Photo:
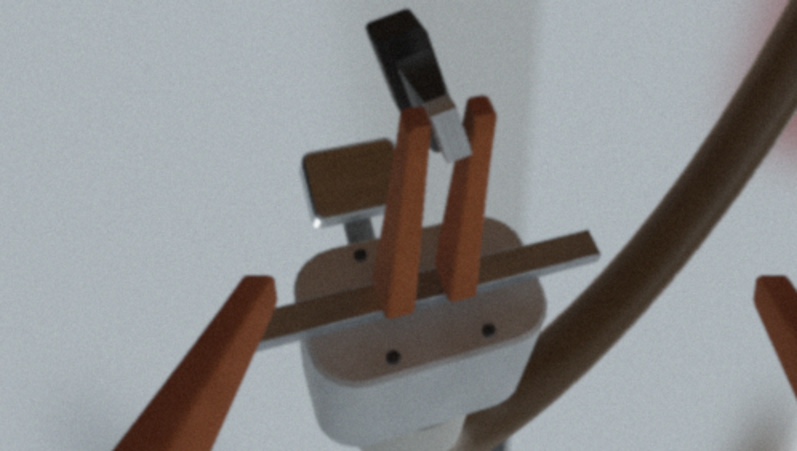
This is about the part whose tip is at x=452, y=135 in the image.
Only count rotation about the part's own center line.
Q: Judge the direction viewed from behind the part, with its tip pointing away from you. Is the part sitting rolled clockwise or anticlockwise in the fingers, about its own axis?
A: clockwise
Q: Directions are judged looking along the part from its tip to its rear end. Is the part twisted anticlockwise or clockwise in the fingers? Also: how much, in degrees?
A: anticlockwise, 14°
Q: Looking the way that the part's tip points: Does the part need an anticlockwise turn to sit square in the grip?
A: yes
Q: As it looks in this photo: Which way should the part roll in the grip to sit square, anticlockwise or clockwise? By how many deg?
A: clockwise, 14°
